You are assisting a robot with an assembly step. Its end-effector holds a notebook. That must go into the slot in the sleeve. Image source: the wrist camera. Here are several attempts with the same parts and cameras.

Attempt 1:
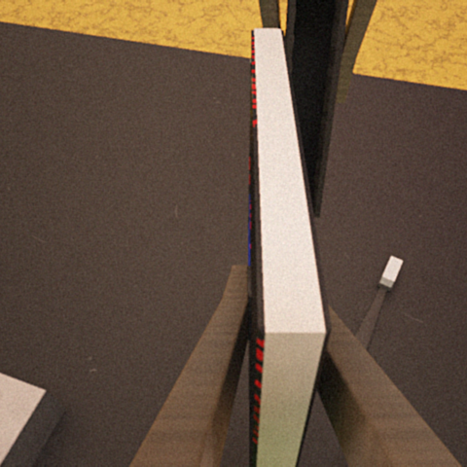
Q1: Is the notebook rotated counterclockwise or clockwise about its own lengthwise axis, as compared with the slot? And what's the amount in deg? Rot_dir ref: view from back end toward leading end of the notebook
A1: 0°
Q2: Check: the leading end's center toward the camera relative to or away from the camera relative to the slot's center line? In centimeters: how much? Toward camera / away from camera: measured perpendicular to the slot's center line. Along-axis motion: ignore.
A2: 1.26 cm away

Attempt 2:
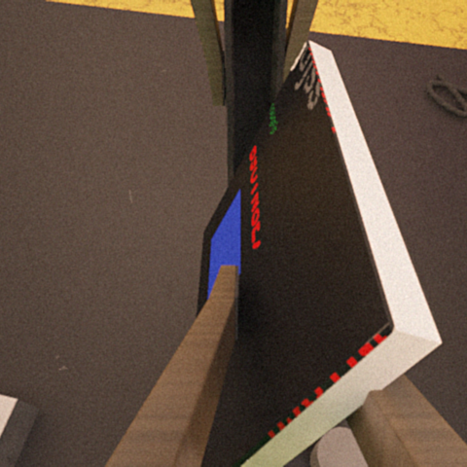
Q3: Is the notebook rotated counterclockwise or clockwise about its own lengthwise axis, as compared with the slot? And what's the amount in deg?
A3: 24° clockwise
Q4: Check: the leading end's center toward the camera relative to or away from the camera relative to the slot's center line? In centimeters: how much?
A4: 0.89 cm away

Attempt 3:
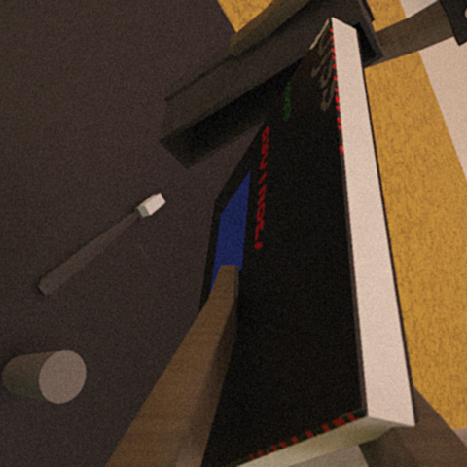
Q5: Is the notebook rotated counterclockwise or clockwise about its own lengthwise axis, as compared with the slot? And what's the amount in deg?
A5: 30° counterclockwise
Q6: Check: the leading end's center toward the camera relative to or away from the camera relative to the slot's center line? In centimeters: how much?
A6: 0.68 cm toward

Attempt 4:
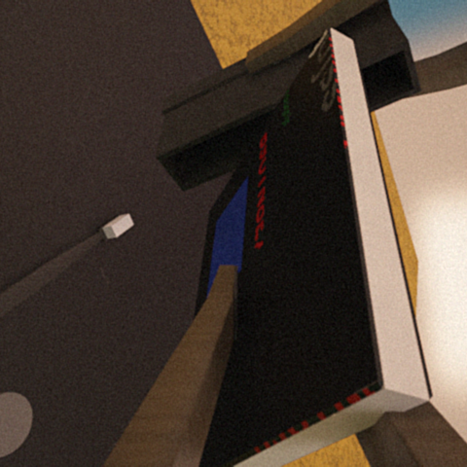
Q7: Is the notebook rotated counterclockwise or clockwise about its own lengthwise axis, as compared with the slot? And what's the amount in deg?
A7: 36° counterclockwise
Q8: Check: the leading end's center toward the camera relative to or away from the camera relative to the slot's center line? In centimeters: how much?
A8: 0.21 cm away
